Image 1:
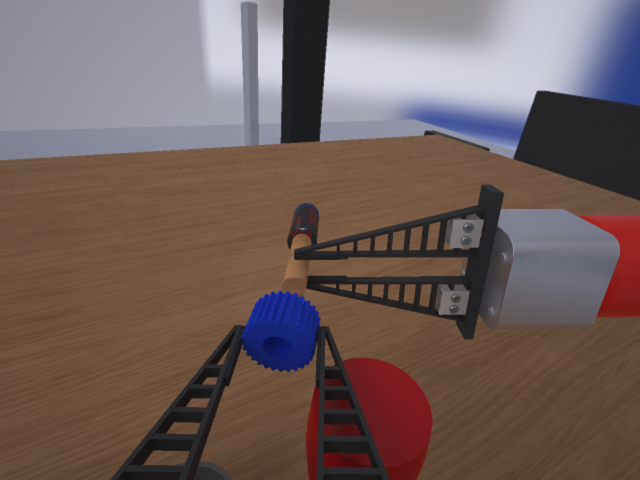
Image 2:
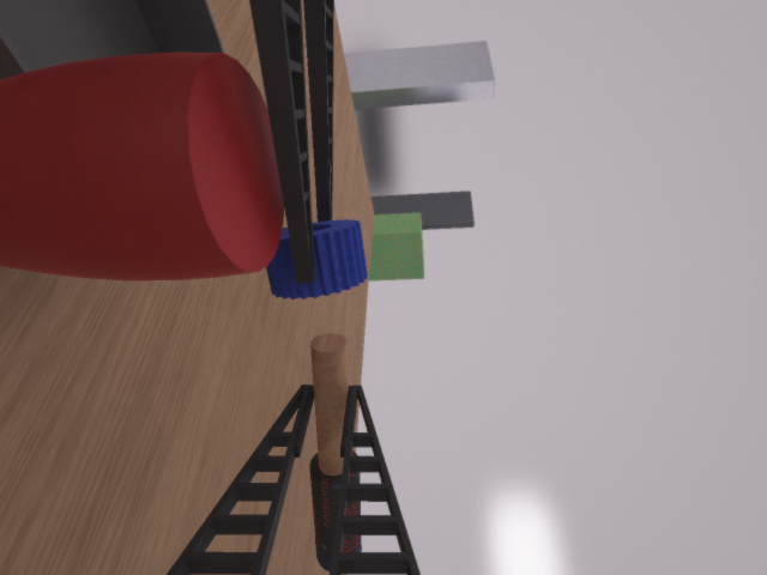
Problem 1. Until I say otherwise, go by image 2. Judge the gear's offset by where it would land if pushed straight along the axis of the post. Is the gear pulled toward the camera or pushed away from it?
pushed
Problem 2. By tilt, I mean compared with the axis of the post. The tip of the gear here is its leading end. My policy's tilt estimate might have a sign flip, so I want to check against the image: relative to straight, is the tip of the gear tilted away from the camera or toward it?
The tip is tilted toward the camera.
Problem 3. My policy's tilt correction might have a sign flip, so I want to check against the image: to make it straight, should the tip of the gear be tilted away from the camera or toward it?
The tip should be tilted away from the camera.
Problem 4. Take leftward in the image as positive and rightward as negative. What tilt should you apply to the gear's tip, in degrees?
7°
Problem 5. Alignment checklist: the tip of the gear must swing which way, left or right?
left
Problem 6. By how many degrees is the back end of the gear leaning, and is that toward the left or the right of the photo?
7°, toward the left.
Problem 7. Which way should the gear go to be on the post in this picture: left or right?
right
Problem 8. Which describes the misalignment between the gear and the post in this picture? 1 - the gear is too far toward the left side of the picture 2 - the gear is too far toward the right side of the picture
1
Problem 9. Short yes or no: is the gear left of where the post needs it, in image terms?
Yes
